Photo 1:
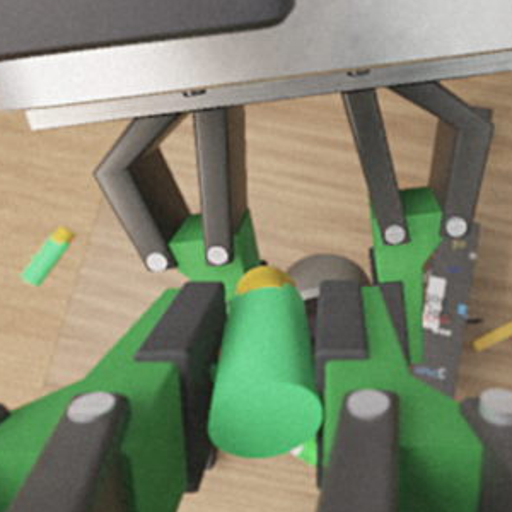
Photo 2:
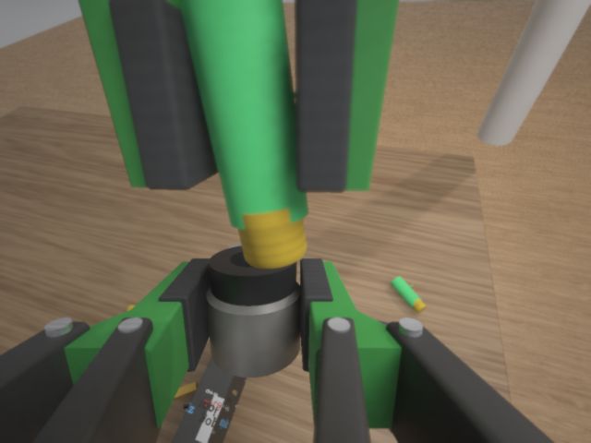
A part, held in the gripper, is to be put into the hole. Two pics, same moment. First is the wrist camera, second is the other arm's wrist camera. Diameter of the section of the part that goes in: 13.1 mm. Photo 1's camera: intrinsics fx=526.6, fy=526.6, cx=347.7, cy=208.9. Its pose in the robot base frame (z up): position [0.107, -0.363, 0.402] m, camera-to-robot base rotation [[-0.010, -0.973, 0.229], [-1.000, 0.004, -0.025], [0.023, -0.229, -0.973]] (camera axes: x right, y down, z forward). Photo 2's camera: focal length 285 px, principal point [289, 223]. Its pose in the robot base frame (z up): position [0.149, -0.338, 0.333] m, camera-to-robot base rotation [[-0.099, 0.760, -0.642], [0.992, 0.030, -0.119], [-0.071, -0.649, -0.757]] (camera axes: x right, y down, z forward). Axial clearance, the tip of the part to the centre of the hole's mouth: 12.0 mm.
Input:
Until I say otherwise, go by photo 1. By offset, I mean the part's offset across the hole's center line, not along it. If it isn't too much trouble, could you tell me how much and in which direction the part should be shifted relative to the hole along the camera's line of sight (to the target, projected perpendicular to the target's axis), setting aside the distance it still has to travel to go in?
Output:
26 mm away from the camera
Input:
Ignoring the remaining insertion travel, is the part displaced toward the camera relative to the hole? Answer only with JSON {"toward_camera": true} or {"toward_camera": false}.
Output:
{"toward_camera": true}
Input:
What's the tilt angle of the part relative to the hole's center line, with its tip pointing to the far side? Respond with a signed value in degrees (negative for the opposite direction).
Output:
9
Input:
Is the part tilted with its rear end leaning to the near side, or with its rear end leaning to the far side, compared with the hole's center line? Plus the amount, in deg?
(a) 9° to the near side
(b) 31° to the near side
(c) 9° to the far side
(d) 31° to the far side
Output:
a
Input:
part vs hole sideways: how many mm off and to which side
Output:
15 mm, left
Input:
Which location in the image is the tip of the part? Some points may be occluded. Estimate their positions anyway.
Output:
[266, 293]
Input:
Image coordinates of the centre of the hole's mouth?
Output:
[323, 359]
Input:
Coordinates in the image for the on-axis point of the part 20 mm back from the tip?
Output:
[266, 336]
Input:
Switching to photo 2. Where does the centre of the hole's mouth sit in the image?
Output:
[253, 257]
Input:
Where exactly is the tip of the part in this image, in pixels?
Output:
[275, 253]
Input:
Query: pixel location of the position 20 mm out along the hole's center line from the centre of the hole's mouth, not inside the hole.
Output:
[251, 195]
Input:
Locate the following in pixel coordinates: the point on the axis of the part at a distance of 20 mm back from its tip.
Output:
[258, 156]
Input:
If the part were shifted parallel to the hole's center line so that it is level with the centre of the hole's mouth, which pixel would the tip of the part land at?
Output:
[276, 304]
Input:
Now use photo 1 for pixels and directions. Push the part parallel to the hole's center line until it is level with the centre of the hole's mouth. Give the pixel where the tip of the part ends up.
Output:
[272, 267]
